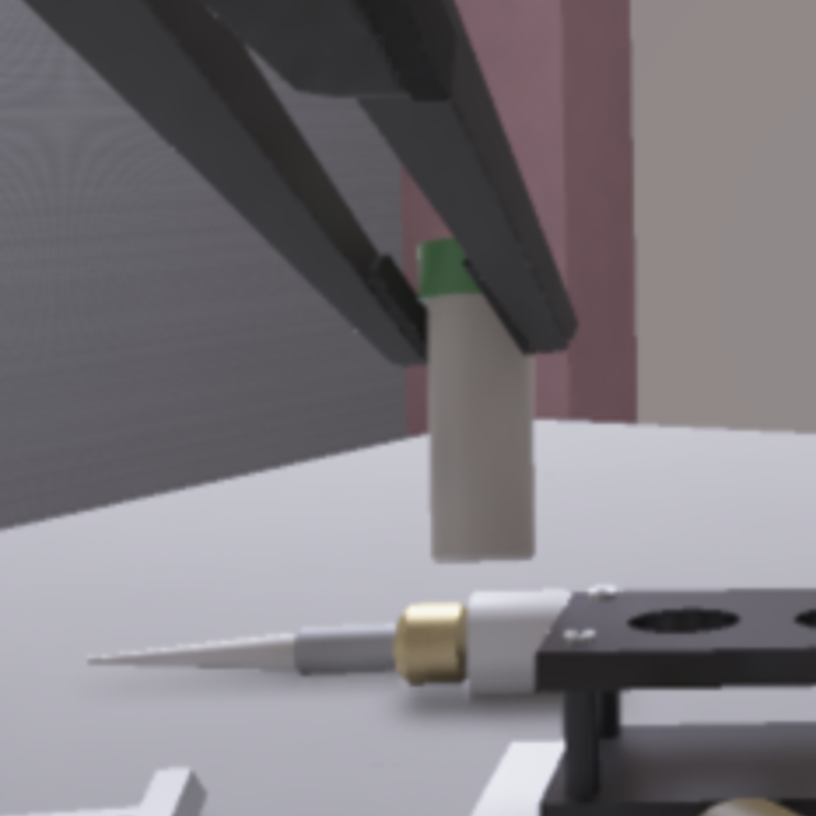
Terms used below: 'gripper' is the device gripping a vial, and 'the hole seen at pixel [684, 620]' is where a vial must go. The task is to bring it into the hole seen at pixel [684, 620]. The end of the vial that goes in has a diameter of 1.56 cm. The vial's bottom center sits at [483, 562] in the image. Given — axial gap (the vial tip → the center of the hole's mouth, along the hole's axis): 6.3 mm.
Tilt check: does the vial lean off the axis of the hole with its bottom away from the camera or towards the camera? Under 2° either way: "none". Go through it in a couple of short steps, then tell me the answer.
If it were straight, the vial would be seen about 79° from end-on
It's seen about 91° from end-on
Its tail end leans 91 - 79 = 12° away from the camera, so its bottom points towards the camera
Answer: towards

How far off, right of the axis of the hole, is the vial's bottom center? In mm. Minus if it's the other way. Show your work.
Bottom at [483, 562], hole at [684, 620]
Gap along the axis ≈ 6.3 mm
Pushed straight in, it lands at [484, 603]
Its miss has a component of 199.4 px left
Scale that way ≈ 6.87 px/mm
Offset = 199.4 / 6.87 = 29.0 mm
Answer: -29.0
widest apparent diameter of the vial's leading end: 95 px
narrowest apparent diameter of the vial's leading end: 2 px
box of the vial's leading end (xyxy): [435, 560, 530, 563]
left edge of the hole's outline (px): [626, 623]
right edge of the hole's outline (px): [741, 618]
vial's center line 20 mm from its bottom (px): [482, 429]
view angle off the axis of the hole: 77°
